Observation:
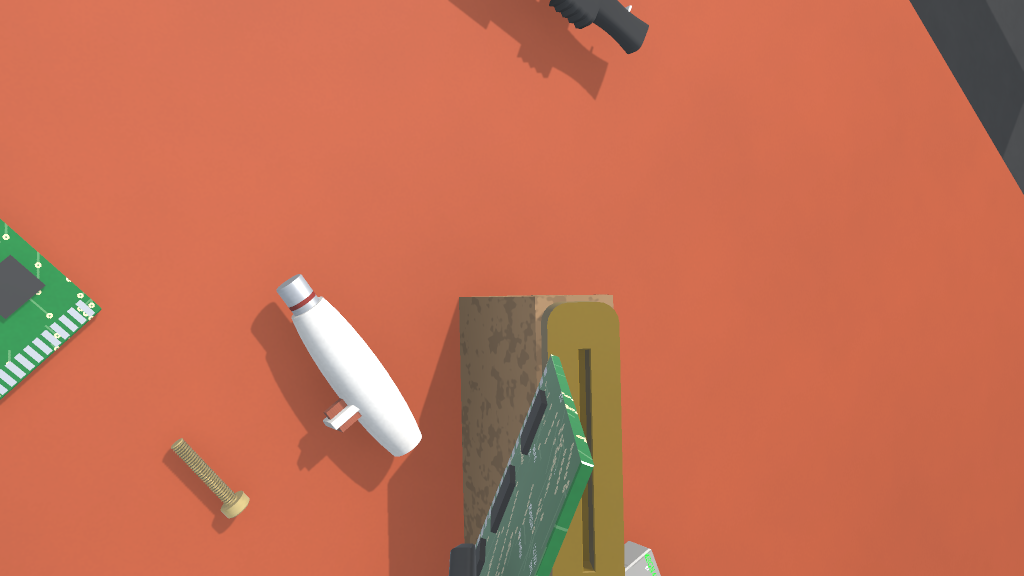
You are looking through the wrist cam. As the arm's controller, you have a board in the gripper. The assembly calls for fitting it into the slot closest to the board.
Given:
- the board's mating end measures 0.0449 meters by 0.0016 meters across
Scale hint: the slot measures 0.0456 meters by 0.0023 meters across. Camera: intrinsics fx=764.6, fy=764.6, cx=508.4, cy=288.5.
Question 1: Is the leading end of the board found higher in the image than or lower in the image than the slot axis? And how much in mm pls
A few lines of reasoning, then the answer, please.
Leading end at (510, 467), slot at (586, 460)
Gap along the axis ≈ 15.9 mm
Pushed straight in, it lands at (505, 449)
Its miss has a component of 12.5 px up in the image
Scale that way ≈ 4.88 px/mm
Offset = 12.5 / 4.88 = 2.6 mm
Final answer: 2.6 mm higher

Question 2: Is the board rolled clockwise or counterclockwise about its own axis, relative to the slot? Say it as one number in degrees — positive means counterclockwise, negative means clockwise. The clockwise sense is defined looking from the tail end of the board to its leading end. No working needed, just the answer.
-22

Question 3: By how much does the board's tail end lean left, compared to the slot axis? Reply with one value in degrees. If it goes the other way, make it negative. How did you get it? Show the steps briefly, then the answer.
Leading end at (510, 467)
30 mm back along its center line: (512, 543)
If it were straight, that would be at (524, 515)
The difference has a component of 12.0 px left
At about 6.9 px/mm, that's 12.0 / 6.9 = 1.7 mm
Its tail end leans asin(1.7 / 30) = 3° that way, so its leading end points right
Final answer: 3

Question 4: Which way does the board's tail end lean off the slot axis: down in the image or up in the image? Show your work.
Leading end at (510, 467)
30 mm back along its center line: (512, 543)
If it were straight, that would be at (524, 515)
The difference has a component of 28.1 px down in the image
At about 6.92 px/mm, that's 28.1 / 6.92 = 4.1 mm
Its tail end leans asin(4.1 / 30) = 8° that way, so its leading end points up in the image
Final answer: Down
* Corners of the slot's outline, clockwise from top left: (578, 350), (589, 349), (594, 571), (583, 571)
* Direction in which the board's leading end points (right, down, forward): [-0.01, -0.13, 0.99]
